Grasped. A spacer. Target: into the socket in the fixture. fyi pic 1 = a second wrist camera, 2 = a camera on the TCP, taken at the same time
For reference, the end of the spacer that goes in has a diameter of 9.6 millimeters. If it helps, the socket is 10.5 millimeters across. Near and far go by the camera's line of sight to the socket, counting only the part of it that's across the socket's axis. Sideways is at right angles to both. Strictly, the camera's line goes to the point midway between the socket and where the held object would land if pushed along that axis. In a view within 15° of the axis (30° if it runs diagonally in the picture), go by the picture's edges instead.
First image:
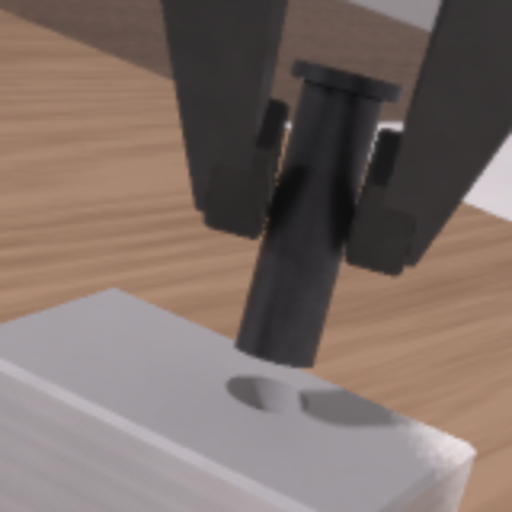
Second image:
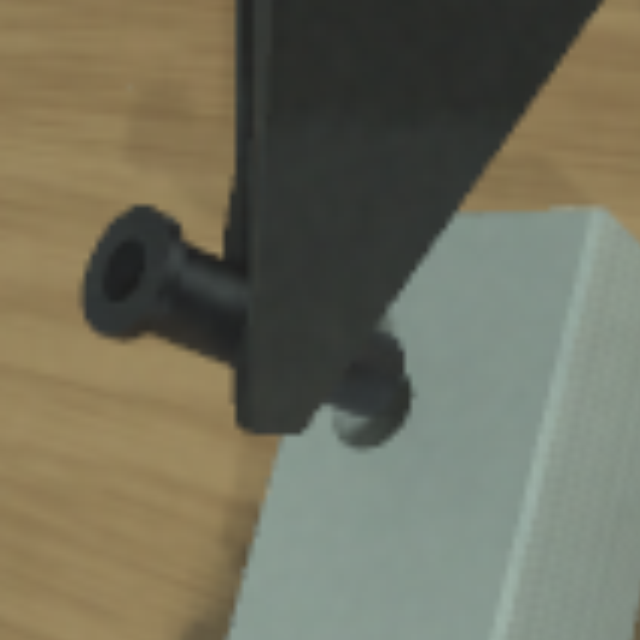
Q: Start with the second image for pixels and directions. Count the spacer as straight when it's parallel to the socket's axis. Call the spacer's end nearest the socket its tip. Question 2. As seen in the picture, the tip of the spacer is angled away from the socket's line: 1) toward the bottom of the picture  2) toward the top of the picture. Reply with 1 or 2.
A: 2
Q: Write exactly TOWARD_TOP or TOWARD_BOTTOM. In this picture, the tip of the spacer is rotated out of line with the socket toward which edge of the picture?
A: TOWARD_TOP
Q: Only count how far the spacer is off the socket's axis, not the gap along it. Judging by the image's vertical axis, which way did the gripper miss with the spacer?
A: Up
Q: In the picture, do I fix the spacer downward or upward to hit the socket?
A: Fix it downward in the picture.
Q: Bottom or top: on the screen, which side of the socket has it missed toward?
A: top
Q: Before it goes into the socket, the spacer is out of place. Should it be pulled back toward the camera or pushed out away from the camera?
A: Pushed out
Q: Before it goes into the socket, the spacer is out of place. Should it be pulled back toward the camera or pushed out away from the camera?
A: Pushed out
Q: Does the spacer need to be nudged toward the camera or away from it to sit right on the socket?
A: Away from it
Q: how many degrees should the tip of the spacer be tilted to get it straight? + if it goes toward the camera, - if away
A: -8°
